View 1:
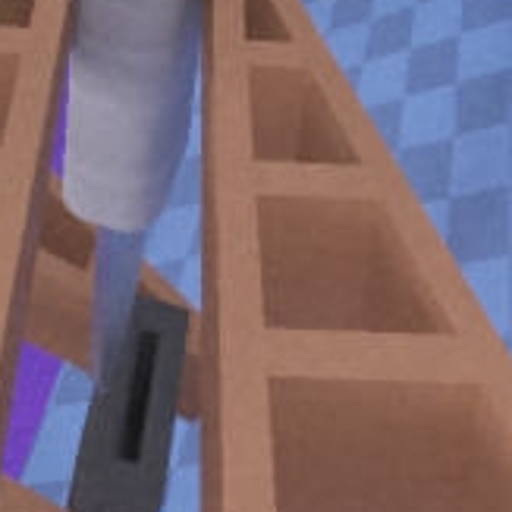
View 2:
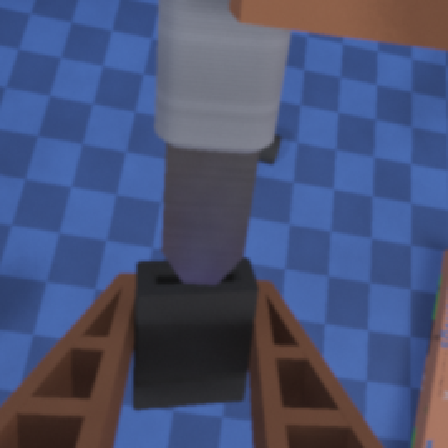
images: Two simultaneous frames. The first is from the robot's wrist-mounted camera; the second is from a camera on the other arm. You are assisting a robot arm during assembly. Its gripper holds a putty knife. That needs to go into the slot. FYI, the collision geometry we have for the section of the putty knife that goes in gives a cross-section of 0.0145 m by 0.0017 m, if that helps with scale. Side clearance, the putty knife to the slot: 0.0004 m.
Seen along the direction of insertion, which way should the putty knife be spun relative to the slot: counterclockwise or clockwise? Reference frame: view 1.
It should be spun counterclockwise.
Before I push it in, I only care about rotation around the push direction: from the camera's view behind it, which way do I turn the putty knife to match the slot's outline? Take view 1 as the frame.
Counterclockwise
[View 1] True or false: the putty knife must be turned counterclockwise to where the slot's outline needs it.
True
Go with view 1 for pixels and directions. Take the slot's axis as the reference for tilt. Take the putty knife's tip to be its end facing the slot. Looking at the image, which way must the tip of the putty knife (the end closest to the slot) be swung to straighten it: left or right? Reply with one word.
left
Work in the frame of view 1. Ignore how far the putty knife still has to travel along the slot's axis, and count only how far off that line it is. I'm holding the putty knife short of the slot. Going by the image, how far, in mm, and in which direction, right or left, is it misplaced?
4 mm, left
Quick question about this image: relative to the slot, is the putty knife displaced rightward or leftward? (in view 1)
It's displaced leftward.
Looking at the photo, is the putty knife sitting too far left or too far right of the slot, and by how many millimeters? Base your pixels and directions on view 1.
Too far left, 4 mm
